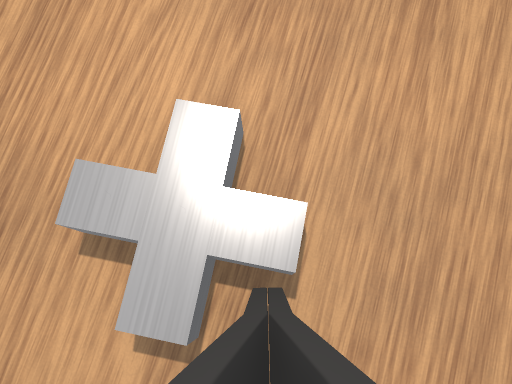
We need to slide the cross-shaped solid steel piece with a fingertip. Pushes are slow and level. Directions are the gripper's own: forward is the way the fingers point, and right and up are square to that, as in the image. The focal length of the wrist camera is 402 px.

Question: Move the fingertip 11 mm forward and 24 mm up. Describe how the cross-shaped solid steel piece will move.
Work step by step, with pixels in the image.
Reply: The push goes from (268, 323) to (266, 236).
In the image, it goes mostly up.
The center of mass is at (187, 218).
The push's line passes right of the center of mass.
Pushing up, right of the center of mass, turns it counterclockwise.
Answer: It slides, and turns counterclockwise by about 25° (seen from above).
